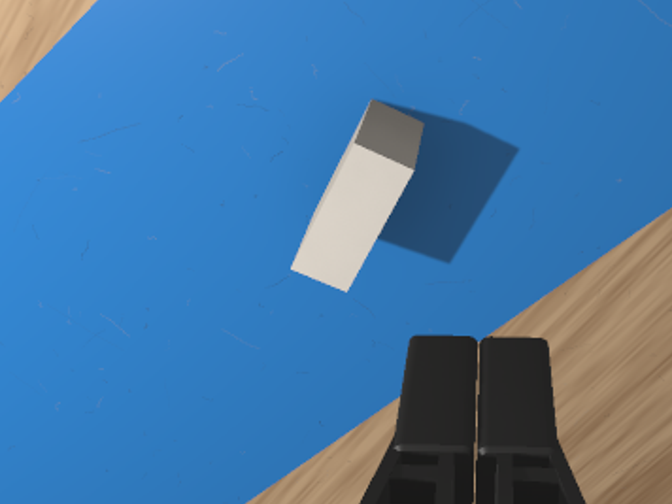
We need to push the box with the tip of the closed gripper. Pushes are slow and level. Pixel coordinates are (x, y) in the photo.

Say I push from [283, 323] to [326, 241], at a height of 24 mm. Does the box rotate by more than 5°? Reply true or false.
false
